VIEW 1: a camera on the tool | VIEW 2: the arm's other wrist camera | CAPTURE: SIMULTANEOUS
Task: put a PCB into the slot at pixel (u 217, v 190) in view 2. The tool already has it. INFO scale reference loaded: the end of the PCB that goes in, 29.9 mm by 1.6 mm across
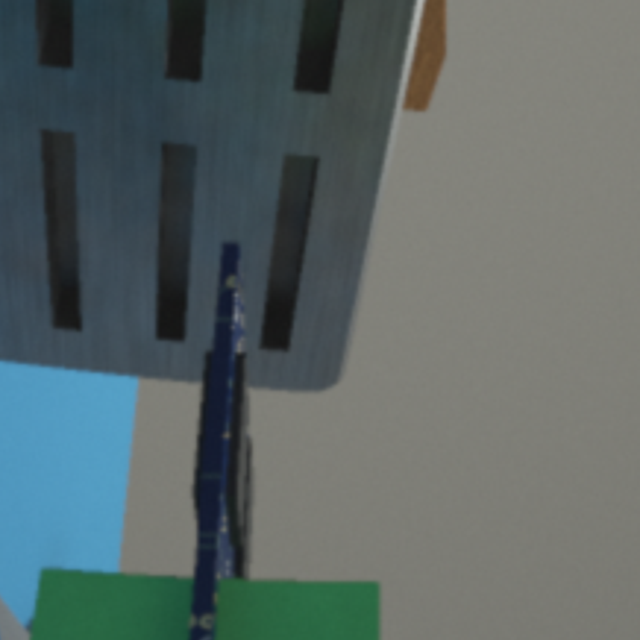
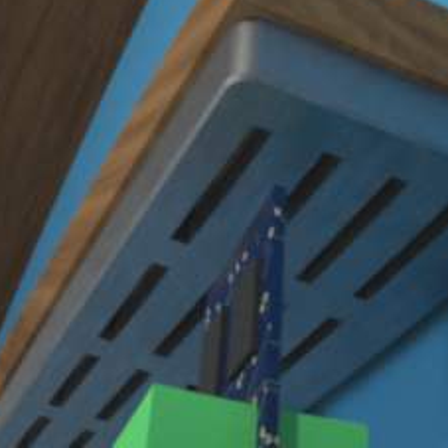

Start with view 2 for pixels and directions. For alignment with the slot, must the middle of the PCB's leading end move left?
yes
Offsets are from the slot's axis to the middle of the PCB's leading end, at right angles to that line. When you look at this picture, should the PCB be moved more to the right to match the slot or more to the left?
left
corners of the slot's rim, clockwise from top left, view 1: [284, 153], [320, 156], [289, 351], [258, 349]
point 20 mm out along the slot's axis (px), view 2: [206, 297]
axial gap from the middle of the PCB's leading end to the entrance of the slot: 9.6 mm
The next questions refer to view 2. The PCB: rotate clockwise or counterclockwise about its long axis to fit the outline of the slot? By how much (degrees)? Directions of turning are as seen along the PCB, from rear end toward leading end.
clockwise, 6°
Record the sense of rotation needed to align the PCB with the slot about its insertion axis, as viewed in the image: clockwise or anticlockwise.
clockwise
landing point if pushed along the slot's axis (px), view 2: [247, 194]
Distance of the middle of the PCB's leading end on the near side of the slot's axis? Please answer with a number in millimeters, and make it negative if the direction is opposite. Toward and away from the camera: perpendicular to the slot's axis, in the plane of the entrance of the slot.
-0.5
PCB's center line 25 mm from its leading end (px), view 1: [221, 562]
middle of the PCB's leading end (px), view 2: [243, 244]
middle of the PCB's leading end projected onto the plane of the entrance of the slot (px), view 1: [242, 265]
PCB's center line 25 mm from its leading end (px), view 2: [233, 394]
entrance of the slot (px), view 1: [286, 261]
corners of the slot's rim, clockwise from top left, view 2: [252, 124], [273, 132], [188, 245], [169, 238]
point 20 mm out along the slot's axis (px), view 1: [280, 423]
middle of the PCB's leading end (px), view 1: [237, 338]
